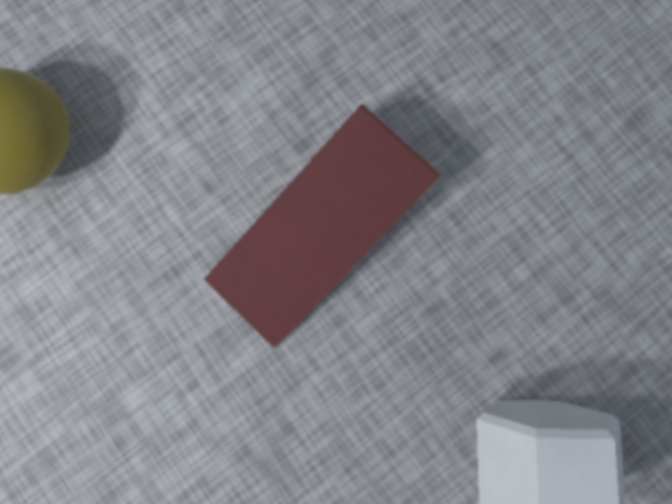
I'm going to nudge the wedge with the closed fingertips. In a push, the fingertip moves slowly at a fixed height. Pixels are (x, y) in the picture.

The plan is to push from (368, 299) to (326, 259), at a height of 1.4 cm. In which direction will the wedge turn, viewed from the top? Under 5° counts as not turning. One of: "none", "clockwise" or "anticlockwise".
clockwise
